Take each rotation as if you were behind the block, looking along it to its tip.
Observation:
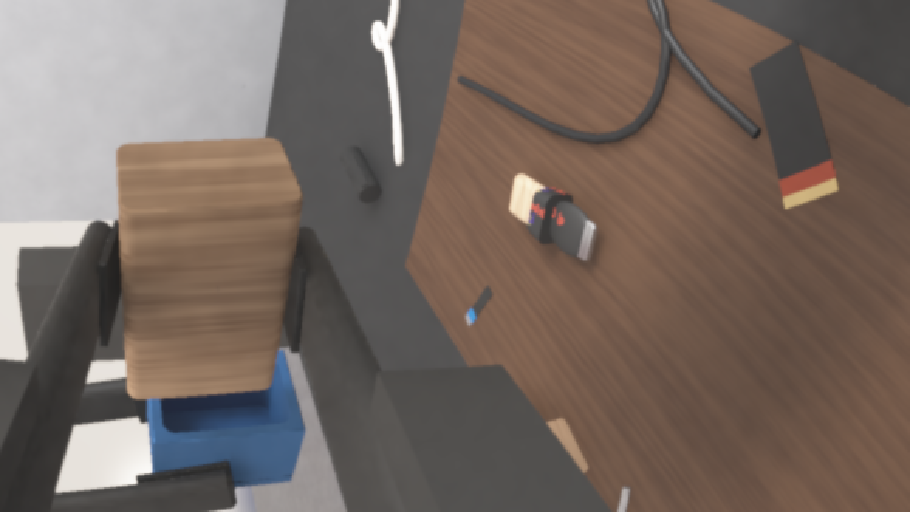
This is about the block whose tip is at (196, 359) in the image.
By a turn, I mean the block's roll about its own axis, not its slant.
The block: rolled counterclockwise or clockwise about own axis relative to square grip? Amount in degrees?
Counterclockwise, 7.6°

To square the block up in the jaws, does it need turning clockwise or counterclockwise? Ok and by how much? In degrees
Clockwise, 7.6°

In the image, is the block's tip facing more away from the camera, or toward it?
Away
